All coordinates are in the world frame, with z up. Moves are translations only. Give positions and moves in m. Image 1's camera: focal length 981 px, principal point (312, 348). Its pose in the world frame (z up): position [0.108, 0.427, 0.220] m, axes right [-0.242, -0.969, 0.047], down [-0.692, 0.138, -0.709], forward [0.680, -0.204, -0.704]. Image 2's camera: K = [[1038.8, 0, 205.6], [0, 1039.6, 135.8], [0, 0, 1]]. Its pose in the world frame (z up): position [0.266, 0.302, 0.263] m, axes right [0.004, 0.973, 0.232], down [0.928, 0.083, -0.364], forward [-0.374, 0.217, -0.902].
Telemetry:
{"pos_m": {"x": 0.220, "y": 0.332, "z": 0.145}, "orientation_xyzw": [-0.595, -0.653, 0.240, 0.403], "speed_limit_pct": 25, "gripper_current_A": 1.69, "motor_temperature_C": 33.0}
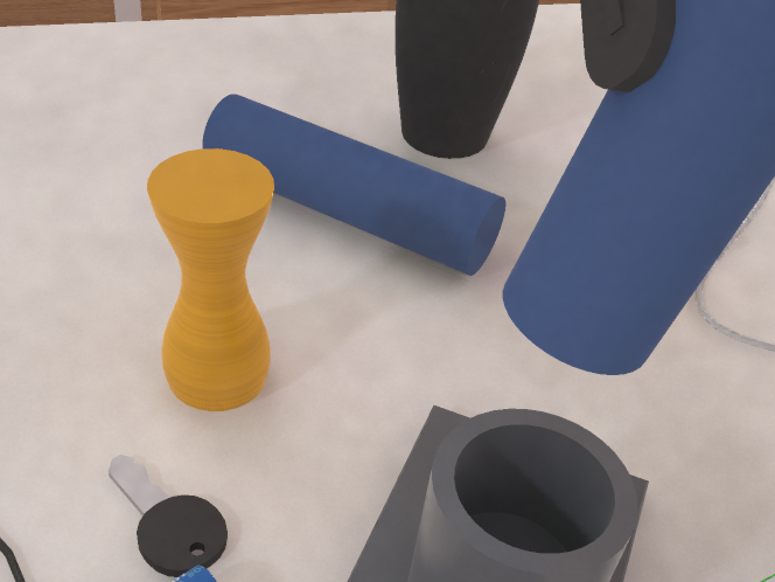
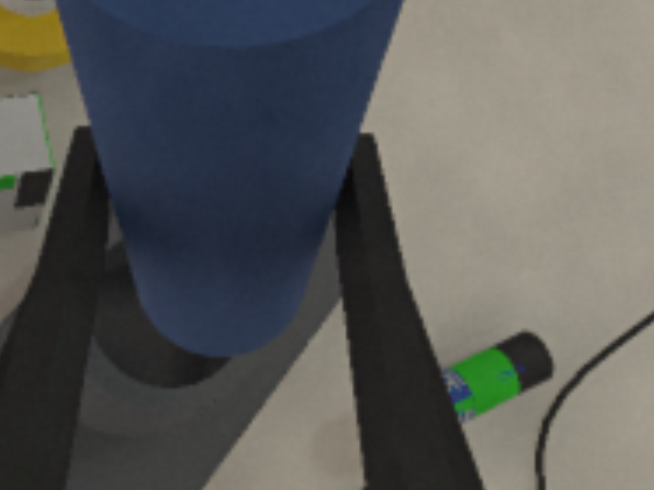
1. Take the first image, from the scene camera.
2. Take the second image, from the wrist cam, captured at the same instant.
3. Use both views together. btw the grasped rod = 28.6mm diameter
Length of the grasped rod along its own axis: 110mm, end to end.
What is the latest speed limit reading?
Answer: 25%
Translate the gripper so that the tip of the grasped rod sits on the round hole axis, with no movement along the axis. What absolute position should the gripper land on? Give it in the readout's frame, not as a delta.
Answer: {"x": 0.216, "y": 0.332, "z": 0.145}
